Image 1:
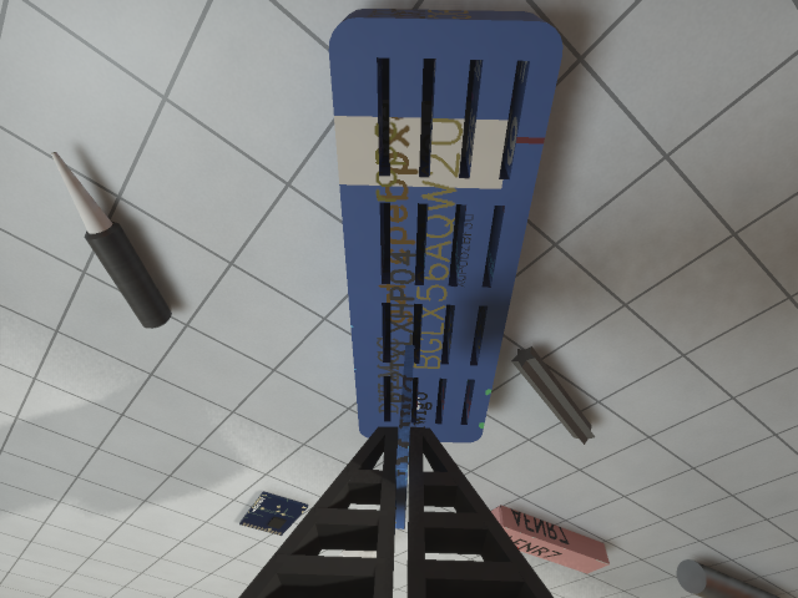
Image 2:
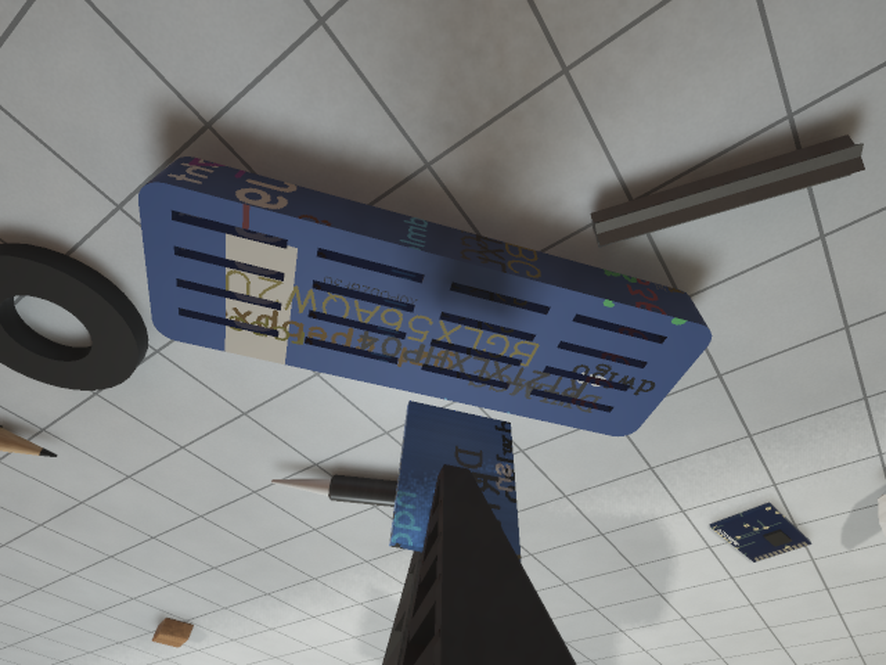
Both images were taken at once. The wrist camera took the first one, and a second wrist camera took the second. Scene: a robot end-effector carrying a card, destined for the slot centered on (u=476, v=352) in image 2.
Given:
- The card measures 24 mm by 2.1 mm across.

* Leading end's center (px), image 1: [408, 377]
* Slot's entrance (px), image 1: [417, 335]
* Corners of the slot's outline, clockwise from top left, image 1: [414, 303], [422, 303], [419, 363], [411, 363]
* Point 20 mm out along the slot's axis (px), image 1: [416, 389]
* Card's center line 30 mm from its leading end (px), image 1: [401, 492]
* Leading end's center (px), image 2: [459, 413]
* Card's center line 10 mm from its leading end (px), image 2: [458, 451]
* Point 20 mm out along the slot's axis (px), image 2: [478, 413]
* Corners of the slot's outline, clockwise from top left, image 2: [432, 338], [522, 360], [519, 366], [429, 345]
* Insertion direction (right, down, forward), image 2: [0.03, -0.63, 0.78]
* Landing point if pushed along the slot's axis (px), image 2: [460, 355]
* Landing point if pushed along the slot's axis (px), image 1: [410, 325]
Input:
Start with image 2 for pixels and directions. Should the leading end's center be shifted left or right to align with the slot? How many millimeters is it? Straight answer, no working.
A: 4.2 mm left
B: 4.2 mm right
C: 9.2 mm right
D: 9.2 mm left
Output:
B
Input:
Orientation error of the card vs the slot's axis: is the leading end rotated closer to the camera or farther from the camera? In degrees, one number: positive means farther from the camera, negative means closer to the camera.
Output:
-1
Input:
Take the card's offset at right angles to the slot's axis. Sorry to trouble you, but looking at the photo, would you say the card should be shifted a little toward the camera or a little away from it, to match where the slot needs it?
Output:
toward
